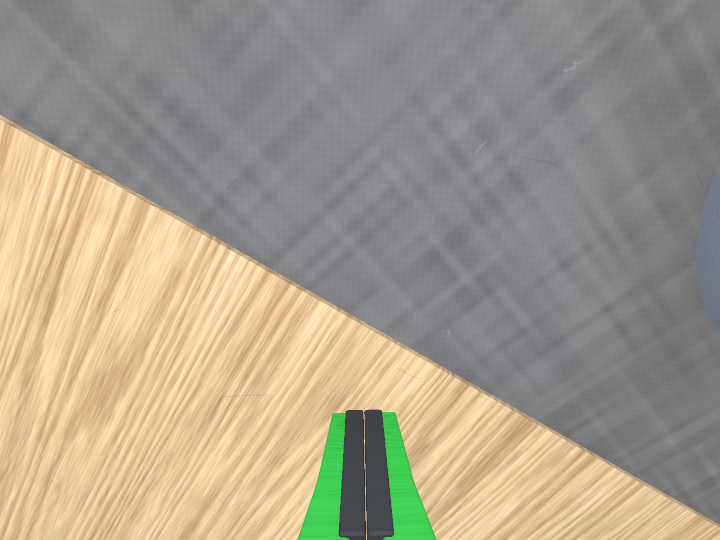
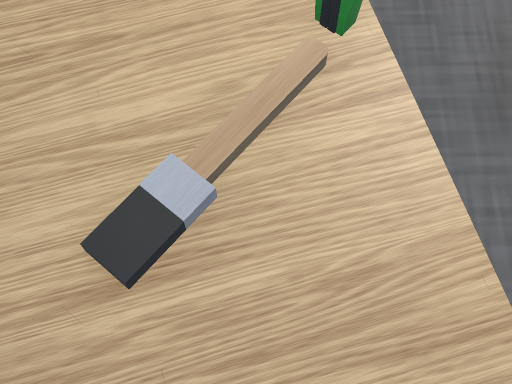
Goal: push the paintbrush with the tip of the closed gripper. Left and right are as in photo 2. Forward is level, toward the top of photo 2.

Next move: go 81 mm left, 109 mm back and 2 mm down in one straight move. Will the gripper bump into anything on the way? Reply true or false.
true
